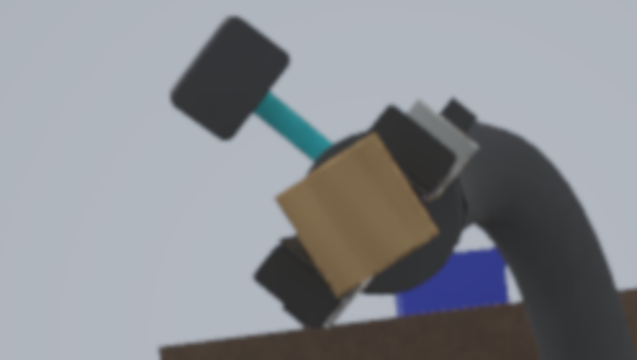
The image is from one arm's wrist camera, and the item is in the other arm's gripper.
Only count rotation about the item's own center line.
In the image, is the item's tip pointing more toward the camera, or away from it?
Toward
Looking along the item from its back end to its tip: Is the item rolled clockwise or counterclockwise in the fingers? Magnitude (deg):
Counterclockwise, 18 degrees
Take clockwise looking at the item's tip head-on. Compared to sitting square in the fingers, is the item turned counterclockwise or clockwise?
Clockwise
